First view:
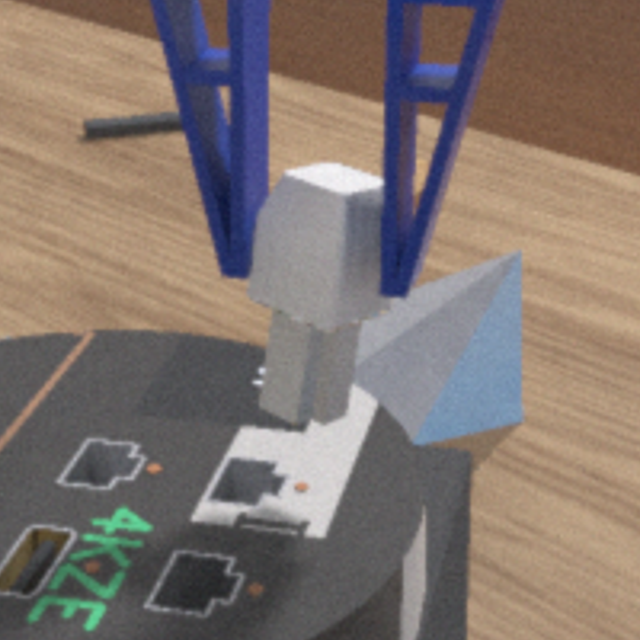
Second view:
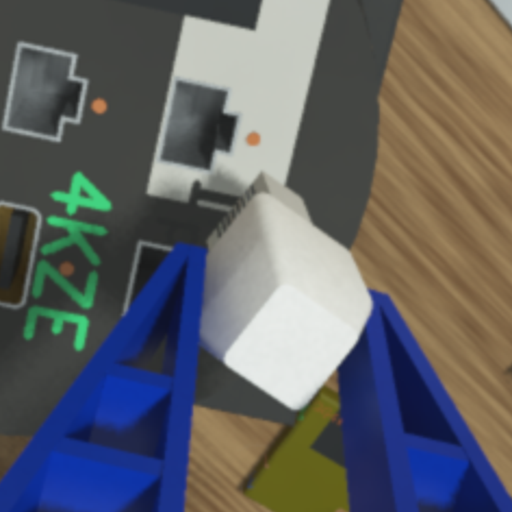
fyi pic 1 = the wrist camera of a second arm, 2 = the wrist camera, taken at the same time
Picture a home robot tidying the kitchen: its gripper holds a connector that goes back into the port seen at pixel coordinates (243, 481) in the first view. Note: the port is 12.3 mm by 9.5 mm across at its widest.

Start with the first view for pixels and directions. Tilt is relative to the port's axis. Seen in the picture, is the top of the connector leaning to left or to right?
right

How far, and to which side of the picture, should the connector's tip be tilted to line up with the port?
9° to the right

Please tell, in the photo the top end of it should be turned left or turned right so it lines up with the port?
left

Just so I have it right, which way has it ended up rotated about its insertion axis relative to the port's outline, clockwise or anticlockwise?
Clockwise

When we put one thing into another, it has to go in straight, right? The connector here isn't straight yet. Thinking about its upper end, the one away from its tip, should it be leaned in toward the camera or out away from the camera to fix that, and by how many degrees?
In toward the camera, 4 degrees.

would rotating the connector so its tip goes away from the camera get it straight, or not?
yes

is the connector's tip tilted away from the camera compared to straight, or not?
no

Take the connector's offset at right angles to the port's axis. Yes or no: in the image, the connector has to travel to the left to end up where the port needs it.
Yes

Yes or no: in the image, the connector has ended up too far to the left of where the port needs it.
No

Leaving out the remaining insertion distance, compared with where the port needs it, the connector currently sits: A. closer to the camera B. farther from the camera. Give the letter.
A

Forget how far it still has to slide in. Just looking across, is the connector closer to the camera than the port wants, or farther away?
closer
